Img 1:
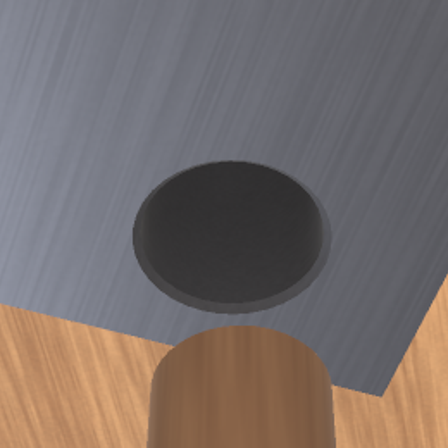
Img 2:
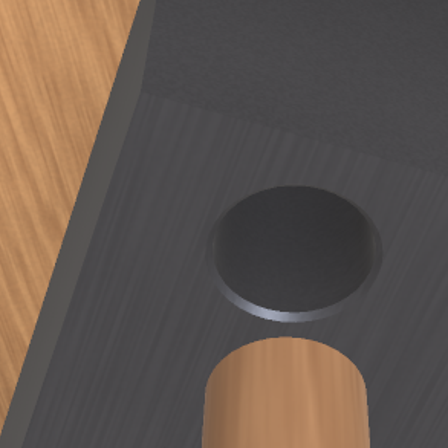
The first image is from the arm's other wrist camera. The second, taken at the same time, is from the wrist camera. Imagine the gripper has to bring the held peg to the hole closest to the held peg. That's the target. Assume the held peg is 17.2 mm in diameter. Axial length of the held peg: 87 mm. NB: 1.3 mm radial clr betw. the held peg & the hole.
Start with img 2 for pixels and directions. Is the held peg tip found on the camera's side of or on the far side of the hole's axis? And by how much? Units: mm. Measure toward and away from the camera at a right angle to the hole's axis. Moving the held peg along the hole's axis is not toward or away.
far side, 0.5 mm
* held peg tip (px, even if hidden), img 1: (241, 379)
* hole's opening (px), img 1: (232, 239)
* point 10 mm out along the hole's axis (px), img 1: (231, 304)
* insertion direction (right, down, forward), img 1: [0.00, -0.51, 0.86]
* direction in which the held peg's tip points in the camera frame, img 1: [0.00, -0.51, 0.86]
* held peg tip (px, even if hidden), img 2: (285, 385)
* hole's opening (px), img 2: (294, 255)
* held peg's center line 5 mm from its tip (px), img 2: (285, 420)
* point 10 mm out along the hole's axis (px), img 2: (294, 312)
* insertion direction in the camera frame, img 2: [0.00, -0.51, 0.86]
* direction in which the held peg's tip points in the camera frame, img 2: [0.00, -0.51, 0.86]
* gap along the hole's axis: 20.9 mm
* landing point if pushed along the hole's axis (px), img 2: (285, 258)
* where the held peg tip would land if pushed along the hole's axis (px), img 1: (241, 236)
